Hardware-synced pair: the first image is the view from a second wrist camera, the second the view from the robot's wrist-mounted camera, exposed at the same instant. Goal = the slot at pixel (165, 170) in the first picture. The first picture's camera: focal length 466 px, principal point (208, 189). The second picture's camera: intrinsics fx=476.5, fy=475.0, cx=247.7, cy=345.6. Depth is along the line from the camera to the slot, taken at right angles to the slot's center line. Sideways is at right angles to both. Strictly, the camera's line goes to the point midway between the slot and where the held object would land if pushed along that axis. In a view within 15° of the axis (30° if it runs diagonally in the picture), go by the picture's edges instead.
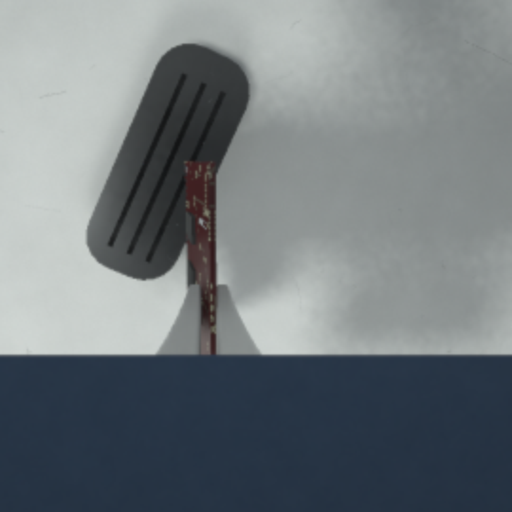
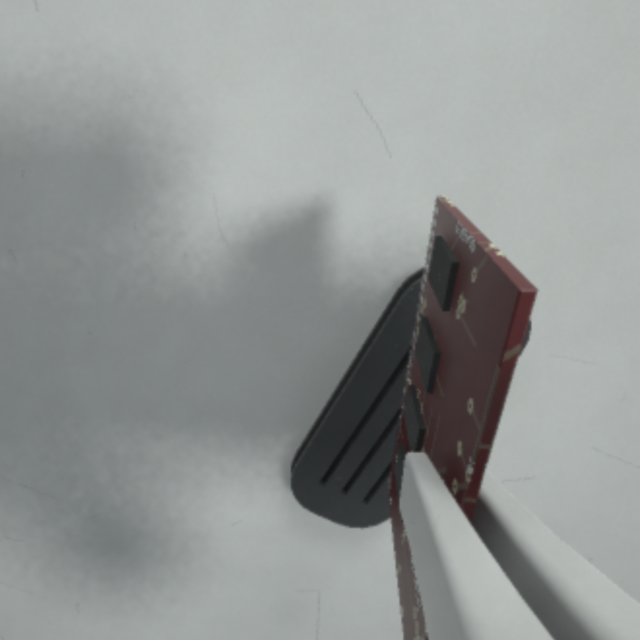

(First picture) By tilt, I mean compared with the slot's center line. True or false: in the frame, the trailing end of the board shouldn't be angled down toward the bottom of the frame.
False
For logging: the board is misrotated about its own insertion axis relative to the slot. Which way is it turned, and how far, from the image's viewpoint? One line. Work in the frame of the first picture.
counterclockwise 25 degrees
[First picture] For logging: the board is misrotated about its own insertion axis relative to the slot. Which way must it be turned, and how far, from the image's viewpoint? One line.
clockwise 25 degrees
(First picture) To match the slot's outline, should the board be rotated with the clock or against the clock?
with
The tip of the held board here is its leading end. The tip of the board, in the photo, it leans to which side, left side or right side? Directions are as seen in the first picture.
left
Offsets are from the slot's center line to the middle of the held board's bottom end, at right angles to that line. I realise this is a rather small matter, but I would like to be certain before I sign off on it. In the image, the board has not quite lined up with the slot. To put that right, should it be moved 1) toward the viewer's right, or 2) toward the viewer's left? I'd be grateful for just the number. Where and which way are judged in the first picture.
2
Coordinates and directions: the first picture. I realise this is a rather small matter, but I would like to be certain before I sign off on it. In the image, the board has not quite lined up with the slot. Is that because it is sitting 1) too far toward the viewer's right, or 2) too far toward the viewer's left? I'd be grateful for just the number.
1
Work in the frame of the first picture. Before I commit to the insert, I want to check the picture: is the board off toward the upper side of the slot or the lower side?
It's off toward the lower side in the picture.
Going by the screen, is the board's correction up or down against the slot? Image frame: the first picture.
The correction is up on the screen.
